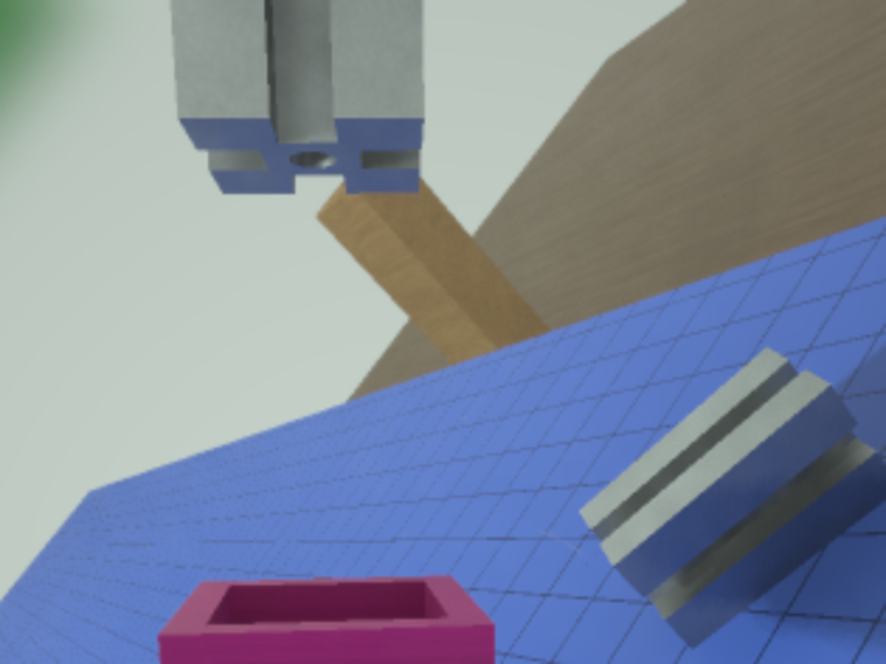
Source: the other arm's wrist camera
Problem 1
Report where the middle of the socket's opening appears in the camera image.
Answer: x=328, y=600

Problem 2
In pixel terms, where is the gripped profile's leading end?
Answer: x=312, y=160

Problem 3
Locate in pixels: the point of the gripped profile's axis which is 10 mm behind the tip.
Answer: x=309, y=79

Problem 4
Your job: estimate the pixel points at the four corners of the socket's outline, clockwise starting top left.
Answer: x=229, y=585, x=424, y=580, x=450, y=617, x=205, y=625

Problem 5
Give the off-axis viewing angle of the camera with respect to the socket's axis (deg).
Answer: 79.9 degrees

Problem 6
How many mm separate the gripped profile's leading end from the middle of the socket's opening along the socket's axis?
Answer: 59 mm

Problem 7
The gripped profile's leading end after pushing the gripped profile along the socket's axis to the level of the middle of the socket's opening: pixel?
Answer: x=327, y=587

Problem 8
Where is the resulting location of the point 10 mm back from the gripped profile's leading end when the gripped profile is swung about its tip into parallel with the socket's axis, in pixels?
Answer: x=309, y=78

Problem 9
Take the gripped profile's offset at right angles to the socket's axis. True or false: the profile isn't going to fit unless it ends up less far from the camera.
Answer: True

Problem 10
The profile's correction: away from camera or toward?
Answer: Toward the camera.

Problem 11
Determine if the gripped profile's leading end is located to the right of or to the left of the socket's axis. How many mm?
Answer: 0 mm

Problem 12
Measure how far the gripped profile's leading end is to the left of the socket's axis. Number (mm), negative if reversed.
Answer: 0

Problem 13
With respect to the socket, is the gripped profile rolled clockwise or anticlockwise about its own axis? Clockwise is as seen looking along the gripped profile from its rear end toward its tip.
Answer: Clockwise

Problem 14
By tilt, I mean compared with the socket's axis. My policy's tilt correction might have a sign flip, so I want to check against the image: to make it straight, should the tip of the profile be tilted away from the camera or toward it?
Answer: The tip should be tilted away from the camera.

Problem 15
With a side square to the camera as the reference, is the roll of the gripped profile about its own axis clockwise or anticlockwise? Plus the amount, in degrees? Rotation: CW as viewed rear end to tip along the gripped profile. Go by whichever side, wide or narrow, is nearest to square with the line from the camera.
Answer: Clockwise, 4.3 degrees

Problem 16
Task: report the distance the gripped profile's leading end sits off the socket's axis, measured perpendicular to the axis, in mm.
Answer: 11 mm
